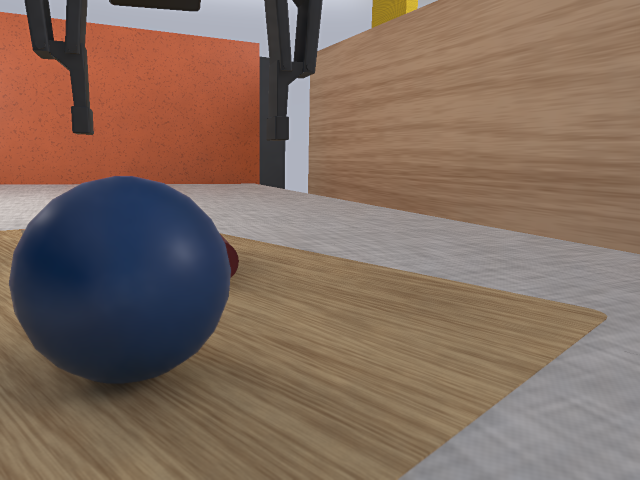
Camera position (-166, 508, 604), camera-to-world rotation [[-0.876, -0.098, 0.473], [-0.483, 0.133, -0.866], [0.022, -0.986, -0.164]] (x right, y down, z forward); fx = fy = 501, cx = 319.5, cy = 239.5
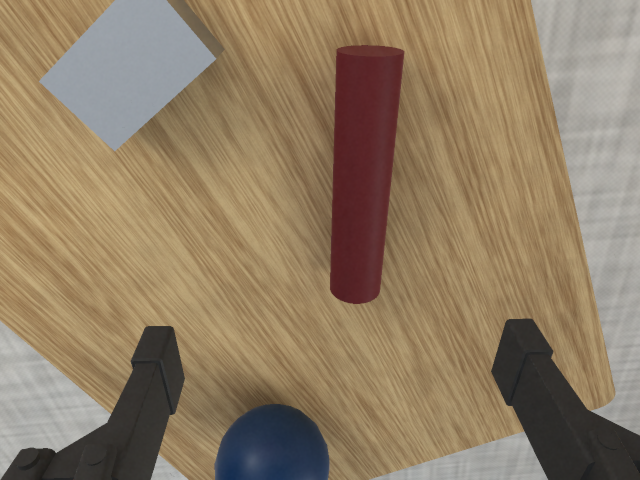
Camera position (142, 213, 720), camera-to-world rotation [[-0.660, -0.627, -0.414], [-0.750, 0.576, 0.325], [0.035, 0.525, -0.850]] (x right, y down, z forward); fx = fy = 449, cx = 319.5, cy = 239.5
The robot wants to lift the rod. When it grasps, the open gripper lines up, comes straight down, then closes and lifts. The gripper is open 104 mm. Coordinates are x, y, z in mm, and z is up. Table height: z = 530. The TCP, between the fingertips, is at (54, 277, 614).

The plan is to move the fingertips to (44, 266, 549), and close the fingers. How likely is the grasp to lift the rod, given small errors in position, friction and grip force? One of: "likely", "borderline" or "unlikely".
borderline

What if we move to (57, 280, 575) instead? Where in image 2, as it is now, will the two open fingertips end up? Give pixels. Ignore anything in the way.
(191, 281) and (450, 277)

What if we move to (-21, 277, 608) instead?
(329, 439) and (582, 432)

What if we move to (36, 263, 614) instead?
(249, 362) and (558, 355)
